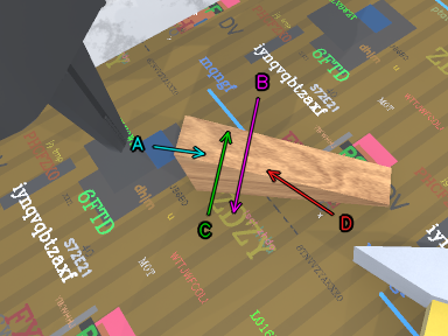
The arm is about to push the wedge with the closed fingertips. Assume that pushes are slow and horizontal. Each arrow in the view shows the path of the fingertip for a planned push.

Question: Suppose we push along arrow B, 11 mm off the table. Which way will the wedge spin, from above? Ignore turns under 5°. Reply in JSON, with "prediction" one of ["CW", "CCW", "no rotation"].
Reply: {"prediction": "CCW"}
